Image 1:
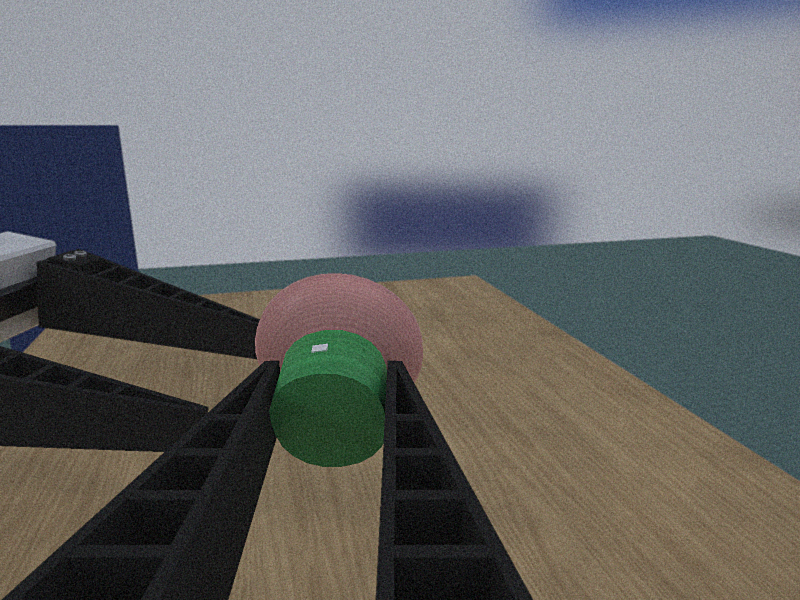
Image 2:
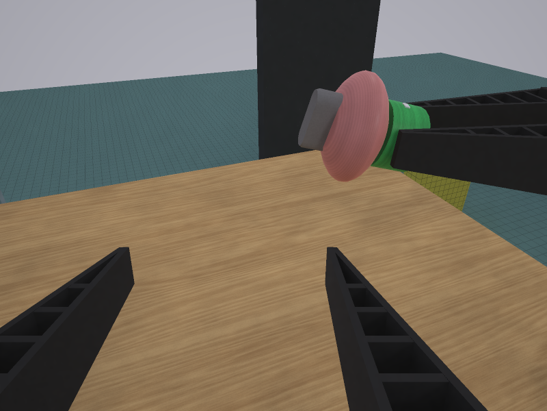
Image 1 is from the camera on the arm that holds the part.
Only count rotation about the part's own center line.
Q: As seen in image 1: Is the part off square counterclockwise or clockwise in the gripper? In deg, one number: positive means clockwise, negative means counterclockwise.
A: -9
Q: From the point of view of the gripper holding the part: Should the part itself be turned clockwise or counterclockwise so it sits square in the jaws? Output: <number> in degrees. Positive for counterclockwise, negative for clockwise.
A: -9
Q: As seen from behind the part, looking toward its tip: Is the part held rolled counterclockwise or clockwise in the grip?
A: counterclockwise
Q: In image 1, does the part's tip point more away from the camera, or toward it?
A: away
